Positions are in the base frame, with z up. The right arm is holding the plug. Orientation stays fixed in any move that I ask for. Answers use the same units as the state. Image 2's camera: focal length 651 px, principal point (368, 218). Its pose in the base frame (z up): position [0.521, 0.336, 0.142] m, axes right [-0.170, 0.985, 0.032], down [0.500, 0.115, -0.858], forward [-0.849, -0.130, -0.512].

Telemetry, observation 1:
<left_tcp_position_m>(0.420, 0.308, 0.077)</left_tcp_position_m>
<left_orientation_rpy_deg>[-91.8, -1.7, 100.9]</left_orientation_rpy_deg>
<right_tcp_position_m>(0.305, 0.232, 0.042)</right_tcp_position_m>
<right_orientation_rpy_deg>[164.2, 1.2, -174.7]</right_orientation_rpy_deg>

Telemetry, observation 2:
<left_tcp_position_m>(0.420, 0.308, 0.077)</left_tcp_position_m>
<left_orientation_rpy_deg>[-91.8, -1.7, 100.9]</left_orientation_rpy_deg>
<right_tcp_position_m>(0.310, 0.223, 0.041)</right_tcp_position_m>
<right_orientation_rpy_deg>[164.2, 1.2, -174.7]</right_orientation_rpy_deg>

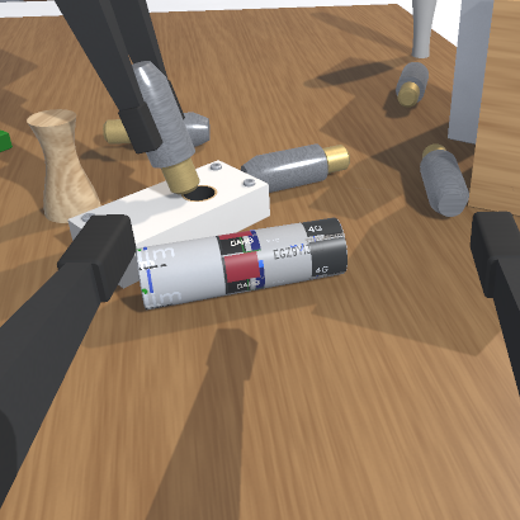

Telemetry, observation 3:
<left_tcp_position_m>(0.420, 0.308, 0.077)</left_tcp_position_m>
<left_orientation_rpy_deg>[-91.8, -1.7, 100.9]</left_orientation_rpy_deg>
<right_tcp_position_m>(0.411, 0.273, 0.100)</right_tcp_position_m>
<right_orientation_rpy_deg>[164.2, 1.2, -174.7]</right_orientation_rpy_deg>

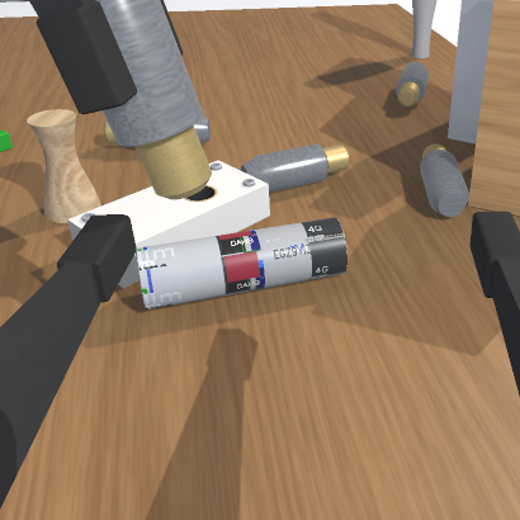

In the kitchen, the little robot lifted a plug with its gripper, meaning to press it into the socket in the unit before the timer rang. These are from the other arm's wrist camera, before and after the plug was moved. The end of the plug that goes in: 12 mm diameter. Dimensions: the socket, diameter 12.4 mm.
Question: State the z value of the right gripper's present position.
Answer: 0.100 m
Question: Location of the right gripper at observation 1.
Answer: (0.305, 0.232, 0.042)
